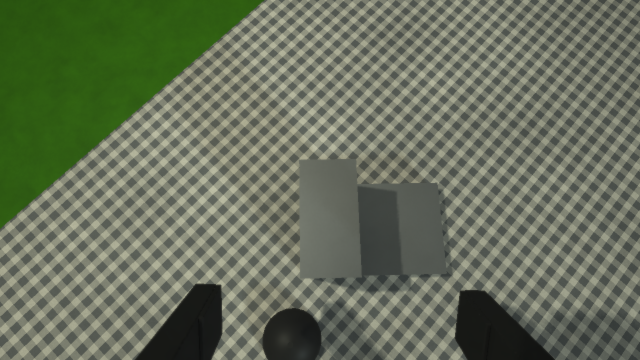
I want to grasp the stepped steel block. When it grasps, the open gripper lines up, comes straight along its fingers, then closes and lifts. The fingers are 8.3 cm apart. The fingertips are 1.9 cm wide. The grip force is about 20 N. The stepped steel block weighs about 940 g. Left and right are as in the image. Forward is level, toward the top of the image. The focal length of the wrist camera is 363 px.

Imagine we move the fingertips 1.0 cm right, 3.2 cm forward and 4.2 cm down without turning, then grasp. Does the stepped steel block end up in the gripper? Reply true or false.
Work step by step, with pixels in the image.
Open fingertips: (268, 231) and (438, 236)
Their height above the table: 4.2 cm
Way in: clear.
The fingers overlap it by 2.7 cm from their tips.
Width at the pads: 2.6 cm
Once gripped, the pads press on it head-on.
Weight: about 940 g
Center of mass: (348, 226)
The pads can hold that.
Answer: true

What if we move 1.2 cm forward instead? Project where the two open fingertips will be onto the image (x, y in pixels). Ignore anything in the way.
(224, 274) and (453, 280)
